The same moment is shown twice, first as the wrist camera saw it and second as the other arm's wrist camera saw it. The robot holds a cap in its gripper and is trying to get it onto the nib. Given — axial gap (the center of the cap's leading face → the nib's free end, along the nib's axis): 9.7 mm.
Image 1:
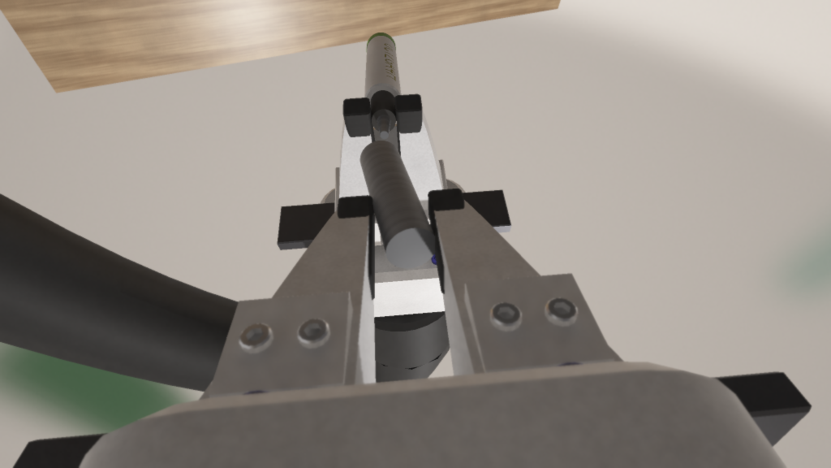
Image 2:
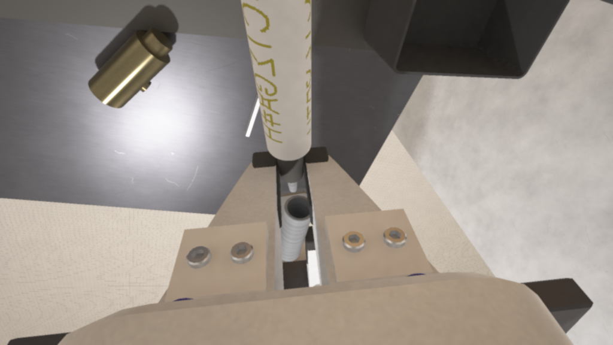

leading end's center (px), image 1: (379, 158)
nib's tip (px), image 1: (384, 135)
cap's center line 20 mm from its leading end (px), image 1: (392, 195)
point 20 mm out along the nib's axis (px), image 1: (385, 167)
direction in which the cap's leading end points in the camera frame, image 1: [-0.24, -0.63, 0.74]
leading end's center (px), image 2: (299, 207)
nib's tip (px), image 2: (293, 189)
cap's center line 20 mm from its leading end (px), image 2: (293, 230)
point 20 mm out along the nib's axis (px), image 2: (295, 214)
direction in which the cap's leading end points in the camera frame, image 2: [0.15, -0.58, -0.80]
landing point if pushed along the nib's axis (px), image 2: (298, 194)
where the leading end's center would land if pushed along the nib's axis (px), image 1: (379, 143)
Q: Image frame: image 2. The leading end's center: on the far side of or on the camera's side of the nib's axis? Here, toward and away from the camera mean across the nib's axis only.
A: camera's side
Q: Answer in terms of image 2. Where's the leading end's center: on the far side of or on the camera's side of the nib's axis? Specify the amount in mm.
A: 2.6 mm to the camera's side
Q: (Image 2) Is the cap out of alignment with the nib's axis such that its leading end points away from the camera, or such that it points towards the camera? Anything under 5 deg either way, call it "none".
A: none
